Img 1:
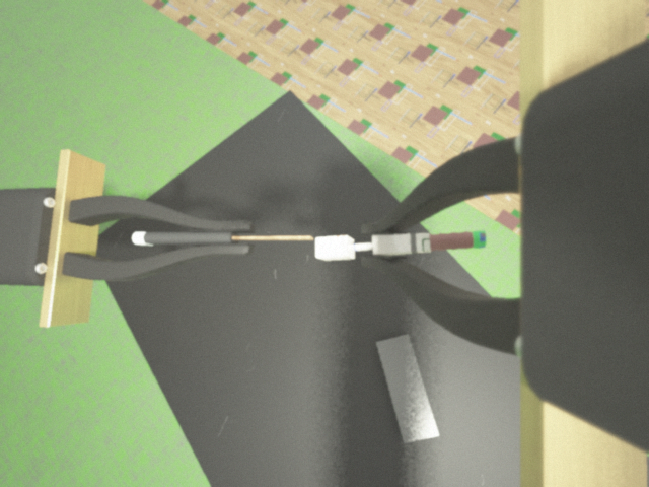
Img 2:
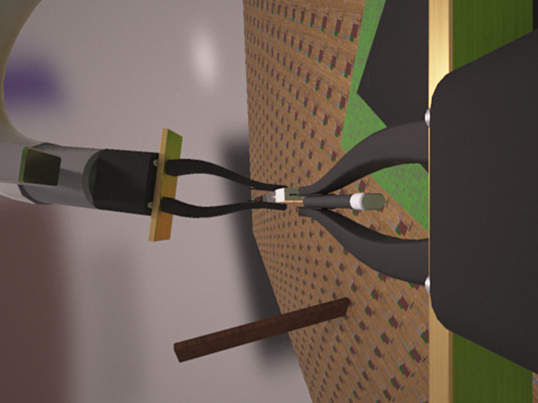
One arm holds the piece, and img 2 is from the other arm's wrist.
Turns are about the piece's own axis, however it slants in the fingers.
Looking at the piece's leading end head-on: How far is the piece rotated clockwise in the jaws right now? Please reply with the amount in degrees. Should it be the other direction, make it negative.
-8

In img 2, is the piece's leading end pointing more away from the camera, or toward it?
Toward
